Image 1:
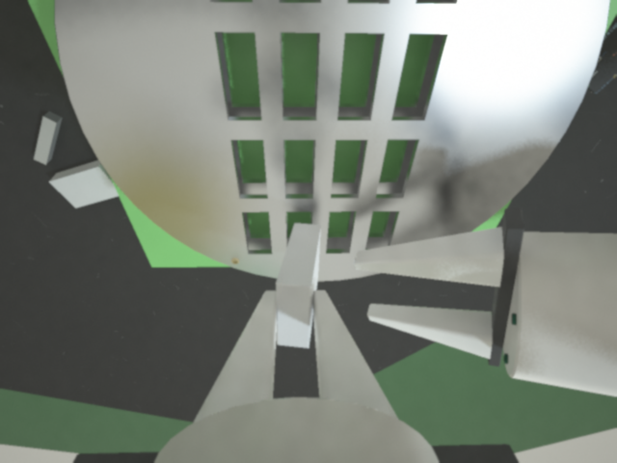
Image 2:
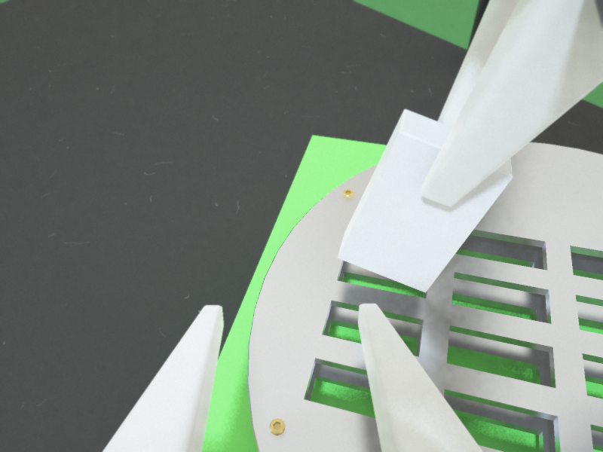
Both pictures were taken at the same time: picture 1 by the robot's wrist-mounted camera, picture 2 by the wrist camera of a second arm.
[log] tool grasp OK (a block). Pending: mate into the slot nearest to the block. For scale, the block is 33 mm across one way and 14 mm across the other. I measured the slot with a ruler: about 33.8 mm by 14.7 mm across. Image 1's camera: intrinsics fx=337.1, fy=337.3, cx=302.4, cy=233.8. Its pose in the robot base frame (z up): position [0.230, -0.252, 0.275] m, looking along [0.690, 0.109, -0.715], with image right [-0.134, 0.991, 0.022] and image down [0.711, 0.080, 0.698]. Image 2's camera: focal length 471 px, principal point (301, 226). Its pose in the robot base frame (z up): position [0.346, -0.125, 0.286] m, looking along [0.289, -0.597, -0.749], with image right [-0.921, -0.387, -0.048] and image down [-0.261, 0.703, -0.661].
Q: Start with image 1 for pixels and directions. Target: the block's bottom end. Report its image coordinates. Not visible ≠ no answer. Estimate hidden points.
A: (306, 250)
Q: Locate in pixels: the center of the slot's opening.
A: (299, 234)
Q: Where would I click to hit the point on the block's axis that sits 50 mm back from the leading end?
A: (294, 310)
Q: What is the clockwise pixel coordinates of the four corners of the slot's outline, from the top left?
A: (285, 211), (312, 211), (311, 253), (287, 253)
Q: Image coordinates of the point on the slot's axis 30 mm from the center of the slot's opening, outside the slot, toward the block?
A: (299, 274)
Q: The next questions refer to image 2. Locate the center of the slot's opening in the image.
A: (383, 273)
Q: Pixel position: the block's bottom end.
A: (383, 262)
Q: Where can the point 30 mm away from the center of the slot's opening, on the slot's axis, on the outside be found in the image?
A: (391, 222)
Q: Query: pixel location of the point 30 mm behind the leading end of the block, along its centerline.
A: (419, 203)
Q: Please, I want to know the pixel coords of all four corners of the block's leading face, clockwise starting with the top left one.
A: (345, 234), (425, 266), (423, 291), (338, 258)
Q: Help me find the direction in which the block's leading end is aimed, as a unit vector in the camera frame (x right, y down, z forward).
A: [-0.26, 0.68, 0.68]
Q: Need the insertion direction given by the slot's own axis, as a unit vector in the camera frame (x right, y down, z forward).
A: [0.05, 0.66, 0.75]
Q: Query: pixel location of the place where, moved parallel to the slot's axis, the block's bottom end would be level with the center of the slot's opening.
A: (380, 282)
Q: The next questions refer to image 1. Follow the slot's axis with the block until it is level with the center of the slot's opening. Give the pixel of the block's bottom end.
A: (306, 234)
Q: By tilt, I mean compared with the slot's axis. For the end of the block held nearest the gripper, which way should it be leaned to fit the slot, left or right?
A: right
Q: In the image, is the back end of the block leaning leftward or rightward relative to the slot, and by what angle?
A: Leftward, 7°
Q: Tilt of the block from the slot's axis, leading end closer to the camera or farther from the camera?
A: farther
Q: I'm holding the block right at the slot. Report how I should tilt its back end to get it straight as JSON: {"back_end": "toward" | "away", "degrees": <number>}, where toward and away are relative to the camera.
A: {"back_end": "away", "degrees": 17}
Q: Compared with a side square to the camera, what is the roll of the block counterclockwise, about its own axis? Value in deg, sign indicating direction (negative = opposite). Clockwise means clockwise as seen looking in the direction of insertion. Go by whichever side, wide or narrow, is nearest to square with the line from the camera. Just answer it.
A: +8
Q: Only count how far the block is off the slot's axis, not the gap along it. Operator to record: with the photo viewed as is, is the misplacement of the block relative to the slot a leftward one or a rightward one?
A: Rightward
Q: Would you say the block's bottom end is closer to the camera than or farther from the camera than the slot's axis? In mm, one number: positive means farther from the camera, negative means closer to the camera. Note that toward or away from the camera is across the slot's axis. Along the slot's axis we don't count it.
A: +0.7
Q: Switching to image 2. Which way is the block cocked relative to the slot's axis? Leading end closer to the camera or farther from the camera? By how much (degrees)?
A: closer, 7°
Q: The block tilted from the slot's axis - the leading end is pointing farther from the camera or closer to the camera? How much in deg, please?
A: closer, 7°
